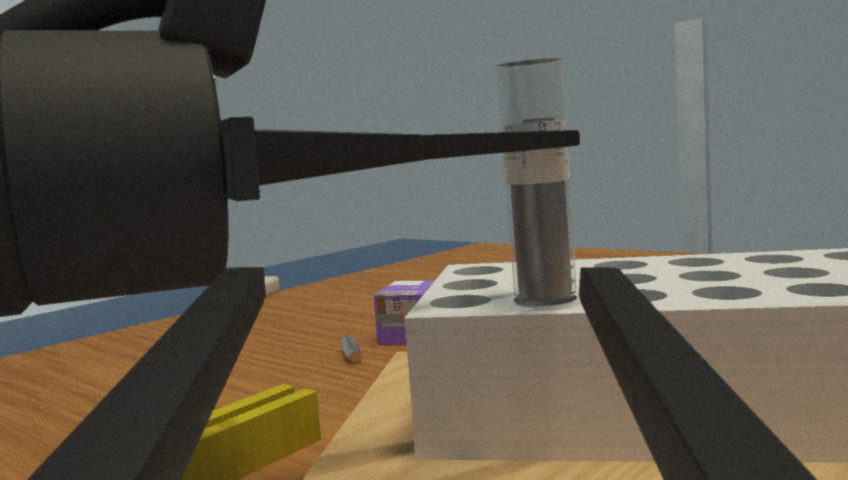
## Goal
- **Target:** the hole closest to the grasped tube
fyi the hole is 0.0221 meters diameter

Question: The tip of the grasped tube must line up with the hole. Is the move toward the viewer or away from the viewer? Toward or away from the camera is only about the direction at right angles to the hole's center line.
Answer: away
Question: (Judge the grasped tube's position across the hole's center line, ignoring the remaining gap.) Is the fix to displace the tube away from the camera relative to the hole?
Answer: Yes
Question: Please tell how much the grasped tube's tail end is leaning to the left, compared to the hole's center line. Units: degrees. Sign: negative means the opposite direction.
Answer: +1
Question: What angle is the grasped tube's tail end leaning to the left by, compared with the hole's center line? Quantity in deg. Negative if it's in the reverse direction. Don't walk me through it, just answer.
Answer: +1
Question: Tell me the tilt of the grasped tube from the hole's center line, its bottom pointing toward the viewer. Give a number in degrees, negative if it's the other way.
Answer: -1
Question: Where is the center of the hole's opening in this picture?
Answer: [545, 298]
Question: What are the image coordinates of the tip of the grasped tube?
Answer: [545, 294]
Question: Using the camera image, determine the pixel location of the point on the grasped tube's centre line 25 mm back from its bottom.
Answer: [540, 222]
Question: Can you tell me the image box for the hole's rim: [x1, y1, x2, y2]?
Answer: [513, 291, 577, 305]
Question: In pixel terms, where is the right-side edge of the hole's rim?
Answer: [577, 297]
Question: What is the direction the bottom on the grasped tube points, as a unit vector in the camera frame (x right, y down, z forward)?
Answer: [0.09, 0.99, 0.13]
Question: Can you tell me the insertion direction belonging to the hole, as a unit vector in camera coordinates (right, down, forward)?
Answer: [0.07, 0.99, 0.13]
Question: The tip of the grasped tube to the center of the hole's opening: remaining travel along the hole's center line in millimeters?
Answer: 2.3 mm
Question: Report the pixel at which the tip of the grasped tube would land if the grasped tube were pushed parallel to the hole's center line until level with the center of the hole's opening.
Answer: [545, 301]
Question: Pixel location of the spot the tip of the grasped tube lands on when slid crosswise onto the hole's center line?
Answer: [544, 291]
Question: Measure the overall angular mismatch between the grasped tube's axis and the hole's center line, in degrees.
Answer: 1
